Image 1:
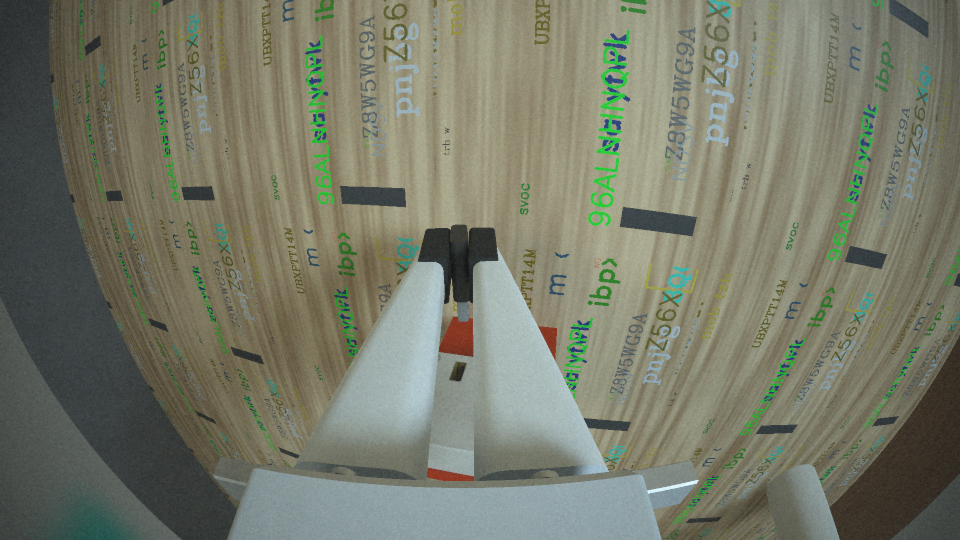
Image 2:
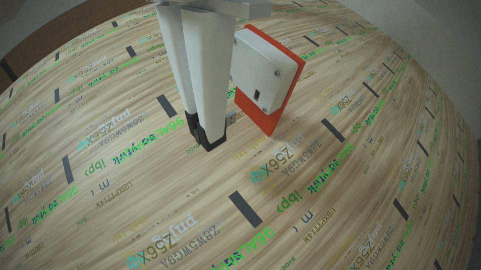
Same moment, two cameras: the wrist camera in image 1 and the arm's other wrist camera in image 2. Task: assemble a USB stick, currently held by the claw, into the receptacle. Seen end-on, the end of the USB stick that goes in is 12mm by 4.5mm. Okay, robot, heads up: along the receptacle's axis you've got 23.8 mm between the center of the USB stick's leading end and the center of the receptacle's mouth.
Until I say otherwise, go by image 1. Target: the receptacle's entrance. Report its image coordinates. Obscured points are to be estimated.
(458, 371)
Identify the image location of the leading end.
(463, 312)
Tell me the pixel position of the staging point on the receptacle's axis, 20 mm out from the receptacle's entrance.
(456, 336)
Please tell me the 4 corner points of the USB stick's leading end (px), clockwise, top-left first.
(459, 304), (468, 304), (468, 321), (458, 321)
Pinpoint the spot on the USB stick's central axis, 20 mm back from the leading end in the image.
(461, 275)
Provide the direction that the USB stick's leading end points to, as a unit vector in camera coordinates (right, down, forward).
[0.03, 0.82, 0.57]
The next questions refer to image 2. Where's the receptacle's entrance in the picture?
(256, 95)
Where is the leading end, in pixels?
(234, 116)
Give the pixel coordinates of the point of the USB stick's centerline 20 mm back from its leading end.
(216, 126)
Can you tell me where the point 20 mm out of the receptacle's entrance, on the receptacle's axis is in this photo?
(239, 105)
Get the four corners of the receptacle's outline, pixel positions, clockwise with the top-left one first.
(256, 88), (259, 92), (257, 101), (253, 98)
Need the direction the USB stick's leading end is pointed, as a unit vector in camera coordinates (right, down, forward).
[0.74, -0.47, 0.48]
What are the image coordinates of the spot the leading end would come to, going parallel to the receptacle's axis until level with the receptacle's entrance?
(254, 104)
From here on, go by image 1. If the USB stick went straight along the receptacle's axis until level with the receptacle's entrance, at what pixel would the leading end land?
(464, 353)
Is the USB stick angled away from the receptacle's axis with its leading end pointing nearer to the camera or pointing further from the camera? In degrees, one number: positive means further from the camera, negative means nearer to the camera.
5.9
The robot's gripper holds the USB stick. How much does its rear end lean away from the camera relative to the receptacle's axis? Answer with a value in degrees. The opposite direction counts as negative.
-5.9
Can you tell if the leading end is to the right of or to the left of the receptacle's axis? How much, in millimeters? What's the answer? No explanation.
Right, 3 mm
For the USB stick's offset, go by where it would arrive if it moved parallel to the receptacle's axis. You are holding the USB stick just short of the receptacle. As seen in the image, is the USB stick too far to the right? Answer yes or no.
Yes
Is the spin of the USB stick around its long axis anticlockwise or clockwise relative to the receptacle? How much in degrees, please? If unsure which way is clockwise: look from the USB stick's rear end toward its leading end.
Anticlockwise, 12.3°
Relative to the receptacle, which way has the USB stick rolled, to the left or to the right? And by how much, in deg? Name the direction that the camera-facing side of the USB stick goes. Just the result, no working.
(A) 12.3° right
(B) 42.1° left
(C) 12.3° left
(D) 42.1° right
A
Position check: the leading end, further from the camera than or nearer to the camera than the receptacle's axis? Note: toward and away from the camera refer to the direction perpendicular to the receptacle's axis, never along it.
Further
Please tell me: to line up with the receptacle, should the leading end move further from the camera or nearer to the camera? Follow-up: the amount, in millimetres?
Nearer, 12 mm
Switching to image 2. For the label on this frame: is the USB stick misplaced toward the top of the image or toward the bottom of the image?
Bottom
